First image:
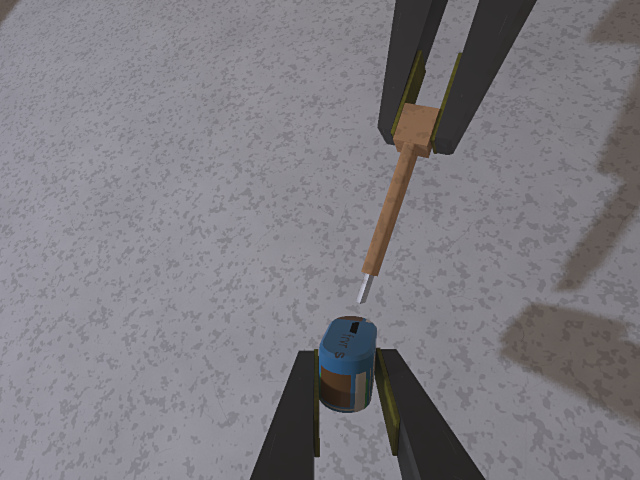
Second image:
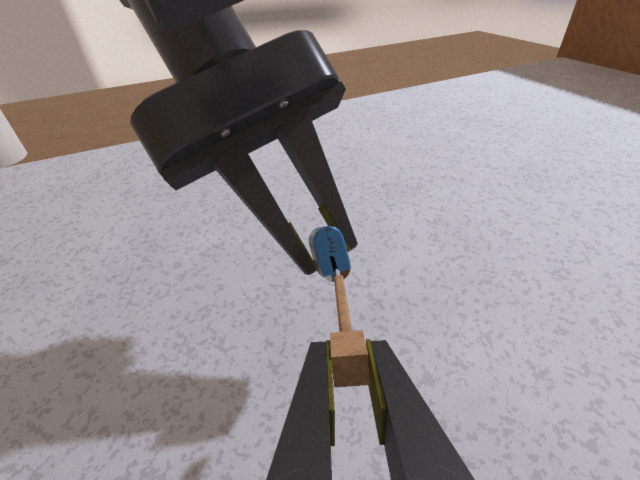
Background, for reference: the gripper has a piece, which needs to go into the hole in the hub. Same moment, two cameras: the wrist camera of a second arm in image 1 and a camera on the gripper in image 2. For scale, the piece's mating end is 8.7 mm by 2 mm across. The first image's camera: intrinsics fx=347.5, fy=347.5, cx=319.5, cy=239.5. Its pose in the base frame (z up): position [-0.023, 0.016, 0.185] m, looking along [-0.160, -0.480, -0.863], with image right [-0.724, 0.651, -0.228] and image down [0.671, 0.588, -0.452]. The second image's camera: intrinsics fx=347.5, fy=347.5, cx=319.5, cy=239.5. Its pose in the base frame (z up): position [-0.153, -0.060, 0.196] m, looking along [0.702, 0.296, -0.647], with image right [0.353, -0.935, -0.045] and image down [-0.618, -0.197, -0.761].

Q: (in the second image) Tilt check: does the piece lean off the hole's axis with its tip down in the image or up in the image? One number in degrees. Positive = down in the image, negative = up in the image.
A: -19
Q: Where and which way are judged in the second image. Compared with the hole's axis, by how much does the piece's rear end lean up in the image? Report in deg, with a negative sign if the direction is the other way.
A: -19
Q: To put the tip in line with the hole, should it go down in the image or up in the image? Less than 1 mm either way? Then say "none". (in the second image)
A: Up
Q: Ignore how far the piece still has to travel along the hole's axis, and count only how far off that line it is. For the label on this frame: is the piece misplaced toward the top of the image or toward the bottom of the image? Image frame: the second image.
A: Bottom
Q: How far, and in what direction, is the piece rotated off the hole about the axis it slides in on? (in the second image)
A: 9 degrees clockwise
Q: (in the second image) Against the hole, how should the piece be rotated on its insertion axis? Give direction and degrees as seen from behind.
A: Anticlockwise 9°
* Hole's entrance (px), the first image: (354, 327)
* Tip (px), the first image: (360, 302)
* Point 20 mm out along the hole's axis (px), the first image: (356, 269)
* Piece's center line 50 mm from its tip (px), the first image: (405, 165)
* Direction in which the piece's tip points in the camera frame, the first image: [-0.32, 0.95, -0.01]
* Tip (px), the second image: (338, 276)
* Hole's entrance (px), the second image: (333, 263)
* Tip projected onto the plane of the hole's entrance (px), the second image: (334, 274)
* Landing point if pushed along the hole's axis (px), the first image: (359, 320)
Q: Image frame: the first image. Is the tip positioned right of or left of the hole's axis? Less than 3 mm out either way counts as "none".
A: none
